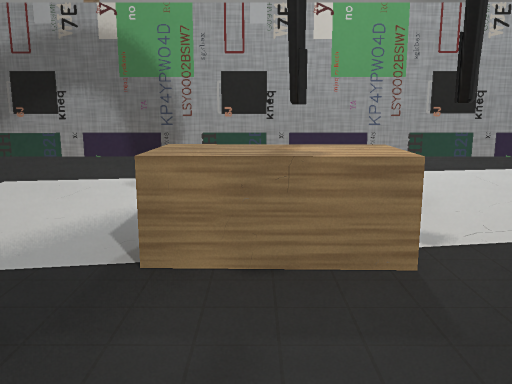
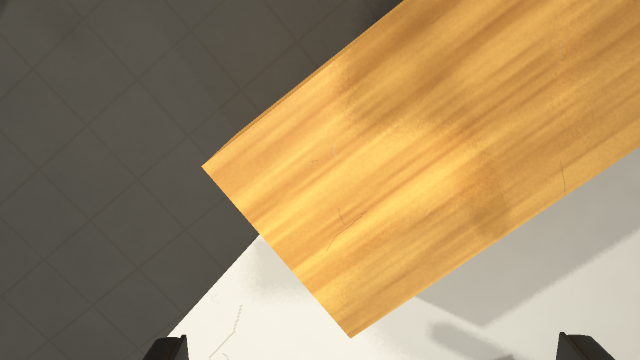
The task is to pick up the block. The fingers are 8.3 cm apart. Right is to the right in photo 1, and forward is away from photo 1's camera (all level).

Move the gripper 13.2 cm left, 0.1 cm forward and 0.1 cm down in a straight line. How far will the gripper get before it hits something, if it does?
All the way
